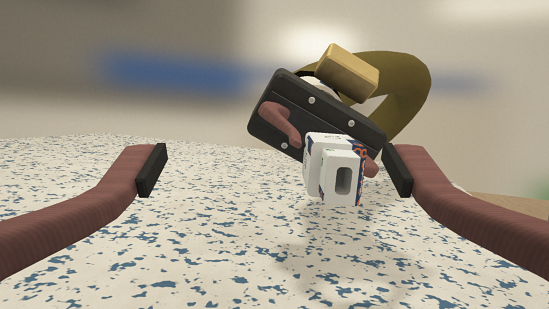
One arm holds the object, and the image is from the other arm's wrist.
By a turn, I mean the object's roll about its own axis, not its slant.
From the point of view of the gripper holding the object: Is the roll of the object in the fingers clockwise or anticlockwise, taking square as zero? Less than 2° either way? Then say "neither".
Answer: Clockwise
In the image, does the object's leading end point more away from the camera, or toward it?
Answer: Toward
